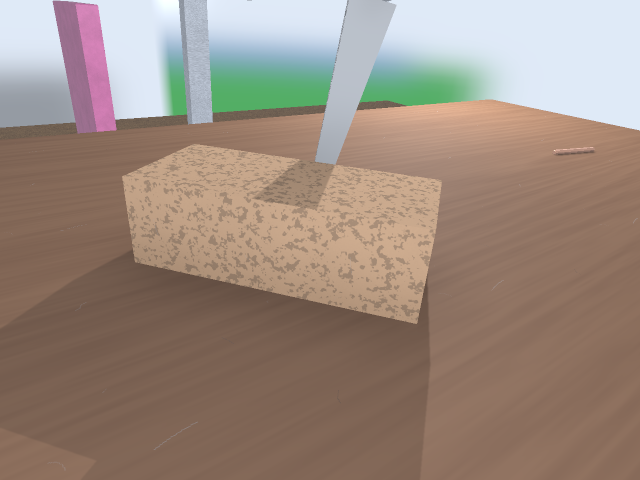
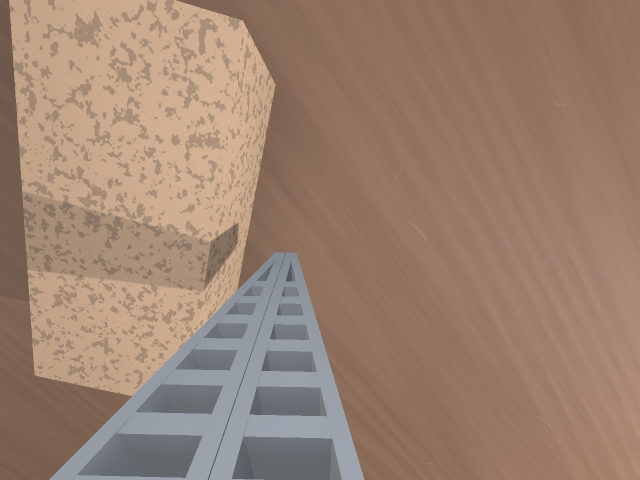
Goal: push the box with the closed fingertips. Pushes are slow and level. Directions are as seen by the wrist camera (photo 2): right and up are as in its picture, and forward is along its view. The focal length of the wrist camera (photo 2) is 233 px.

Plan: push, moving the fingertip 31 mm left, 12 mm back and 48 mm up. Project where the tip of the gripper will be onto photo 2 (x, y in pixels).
[201, 144]

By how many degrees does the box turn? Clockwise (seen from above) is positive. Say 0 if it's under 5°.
-15
